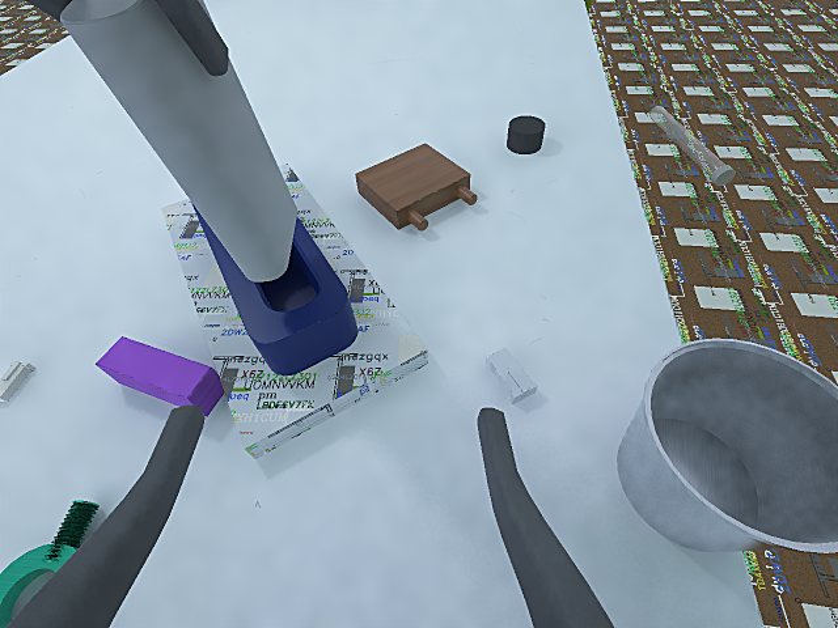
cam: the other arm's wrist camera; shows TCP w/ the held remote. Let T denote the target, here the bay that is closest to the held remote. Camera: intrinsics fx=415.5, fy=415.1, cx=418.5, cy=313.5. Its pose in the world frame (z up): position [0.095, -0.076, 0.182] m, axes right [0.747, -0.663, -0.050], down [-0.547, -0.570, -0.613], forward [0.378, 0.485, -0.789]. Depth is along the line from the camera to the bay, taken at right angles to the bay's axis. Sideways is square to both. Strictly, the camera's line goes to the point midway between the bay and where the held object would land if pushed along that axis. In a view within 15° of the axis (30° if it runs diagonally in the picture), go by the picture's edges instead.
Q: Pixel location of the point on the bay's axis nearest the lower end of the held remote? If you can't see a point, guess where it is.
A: (266, 237)
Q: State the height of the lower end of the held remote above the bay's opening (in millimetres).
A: 20.5 mm
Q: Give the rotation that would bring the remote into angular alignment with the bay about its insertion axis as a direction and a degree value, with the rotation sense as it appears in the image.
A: anticlockwise 30 deg
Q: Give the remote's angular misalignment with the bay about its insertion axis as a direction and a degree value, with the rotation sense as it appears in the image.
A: clockwise 30 deg
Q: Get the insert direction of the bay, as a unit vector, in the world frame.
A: [0.00, 0.00, -1.00]
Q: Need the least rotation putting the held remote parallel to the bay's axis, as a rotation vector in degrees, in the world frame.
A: [-3, 5, 0]
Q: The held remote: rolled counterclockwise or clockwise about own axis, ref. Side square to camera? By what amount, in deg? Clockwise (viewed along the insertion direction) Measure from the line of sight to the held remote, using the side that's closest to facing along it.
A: clockwise, 30 degrees
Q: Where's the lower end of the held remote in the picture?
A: (272, 240)
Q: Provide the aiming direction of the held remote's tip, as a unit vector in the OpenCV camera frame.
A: [0.09, 0.53, 0.84]
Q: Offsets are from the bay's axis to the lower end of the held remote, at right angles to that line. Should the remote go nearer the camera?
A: No
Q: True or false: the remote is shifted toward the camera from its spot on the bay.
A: True
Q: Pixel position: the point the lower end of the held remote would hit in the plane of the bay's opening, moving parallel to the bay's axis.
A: (286, 272)
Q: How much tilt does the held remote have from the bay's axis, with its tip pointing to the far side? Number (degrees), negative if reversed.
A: 4
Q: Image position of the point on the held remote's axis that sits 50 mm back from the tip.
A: (215, 139)
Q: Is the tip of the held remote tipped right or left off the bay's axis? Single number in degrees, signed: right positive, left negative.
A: 5
